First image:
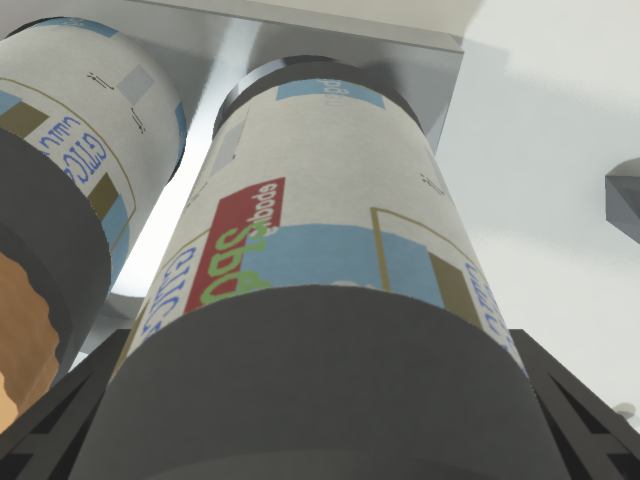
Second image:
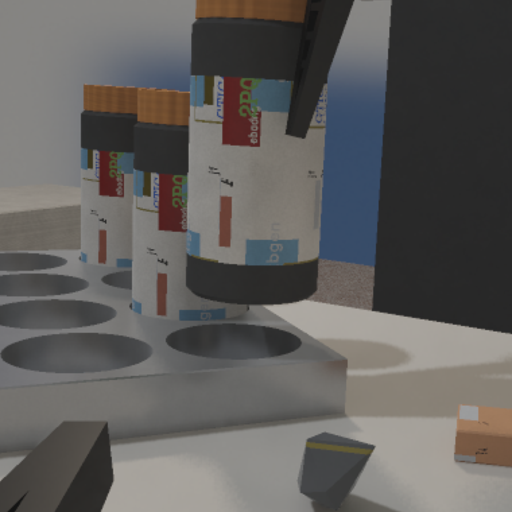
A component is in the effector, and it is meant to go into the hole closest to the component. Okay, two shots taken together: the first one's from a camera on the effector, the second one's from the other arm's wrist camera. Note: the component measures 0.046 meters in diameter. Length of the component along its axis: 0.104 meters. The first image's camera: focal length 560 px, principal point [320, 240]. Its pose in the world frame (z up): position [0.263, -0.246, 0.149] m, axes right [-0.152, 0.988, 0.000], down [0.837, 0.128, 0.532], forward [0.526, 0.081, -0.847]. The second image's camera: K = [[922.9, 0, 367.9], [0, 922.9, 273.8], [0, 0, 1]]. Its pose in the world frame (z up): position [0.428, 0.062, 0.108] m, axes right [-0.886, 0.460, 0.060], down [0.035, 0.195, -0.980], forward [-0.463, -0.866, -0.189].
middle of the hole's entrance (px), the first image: [308, 153]
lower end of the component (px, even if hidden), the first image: [319, 166]
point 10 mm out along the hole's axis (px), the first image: [307, 170]
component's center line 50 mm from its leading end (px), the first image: [319, 315]
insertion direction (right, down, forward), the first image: [0.00, -0.53, 0.85]
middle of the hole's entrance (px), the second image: [234, 340]
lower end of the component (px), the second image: [251, 291]
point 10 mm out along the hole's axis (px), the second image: [235, 313]
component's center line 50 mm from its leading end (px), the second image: [257, 149]
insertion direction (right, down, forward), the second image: [-0.06, 0.98, 0.19]
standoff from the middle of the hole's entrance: 18.1 mm
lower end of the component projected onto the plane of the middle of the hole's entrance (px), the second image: [250, 340]
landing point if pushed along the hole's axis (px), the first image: [319, 135]

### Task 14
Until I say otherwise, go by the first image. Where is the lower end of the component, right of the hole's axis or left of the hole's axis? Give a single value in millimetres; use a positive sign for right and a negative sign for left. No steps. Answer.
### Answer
2.8

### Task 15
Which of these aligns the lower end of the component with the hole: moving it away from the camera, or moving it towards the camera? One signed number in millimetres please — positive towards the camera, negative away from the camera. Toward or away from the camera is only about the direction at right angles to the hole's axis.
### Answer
-4.8

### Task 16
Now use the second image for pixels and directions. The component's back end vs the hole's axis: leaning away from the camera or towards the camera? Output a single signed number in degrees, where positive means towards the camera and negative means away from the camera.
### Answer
0
